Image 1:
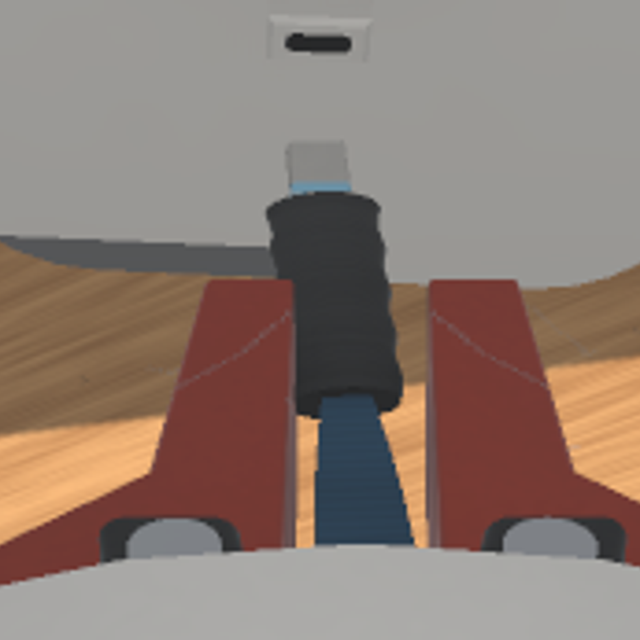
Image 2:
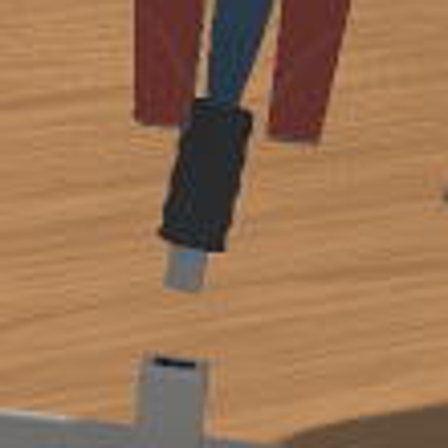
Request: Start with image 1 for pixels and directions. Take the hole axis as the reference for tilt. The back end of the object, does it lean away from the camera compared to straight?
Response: No
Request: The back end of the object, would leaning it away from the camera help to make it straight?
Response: Yes
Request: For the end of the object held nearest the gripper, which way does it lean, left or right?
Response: right
